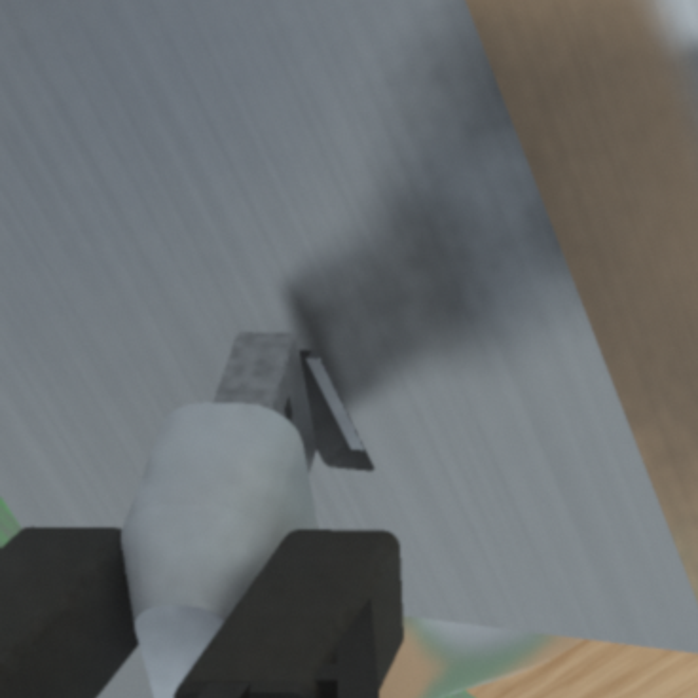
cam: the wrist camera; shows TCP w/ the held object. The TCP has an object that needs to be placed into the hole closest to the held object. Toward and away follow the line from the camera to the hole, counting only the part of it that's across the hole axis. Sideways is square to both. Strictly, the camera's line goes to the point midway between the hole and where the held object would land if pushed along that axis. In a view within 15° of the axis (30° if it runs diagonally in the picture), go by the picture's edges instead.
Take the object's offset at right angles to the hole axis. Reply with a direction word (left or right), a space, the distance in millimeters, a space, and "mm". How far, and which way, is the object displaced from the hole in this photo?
left 3.5 mm
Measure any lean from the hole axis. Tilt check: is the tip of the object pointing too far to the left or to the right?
left
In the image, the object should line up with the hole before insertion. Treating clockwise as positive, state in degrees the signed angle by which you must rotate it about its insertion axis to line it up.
-15°
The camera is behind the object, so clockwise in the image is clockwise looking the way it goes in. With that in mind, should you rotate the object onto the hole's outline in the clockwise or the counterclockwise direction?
Rotate it in the counterclockwise direction.
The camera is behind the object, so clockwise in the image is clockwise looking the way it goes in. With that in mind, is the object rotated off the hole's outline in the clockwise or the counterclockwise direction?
It's rotated off in the clockwise direction.
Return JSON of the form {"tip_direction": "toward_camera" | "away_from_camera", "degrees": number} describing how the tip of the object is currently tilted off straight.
{"tip_direction": "away_from_camera", "degrees": 17}
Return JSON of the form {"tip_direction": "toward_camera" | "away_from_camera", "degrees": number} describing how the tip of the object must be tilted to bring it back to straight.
{"tip_direction": "toward_camera", "degrees": 17}
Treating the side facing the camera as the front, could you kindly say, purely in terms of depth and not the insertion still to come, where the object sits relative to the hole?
In front of it
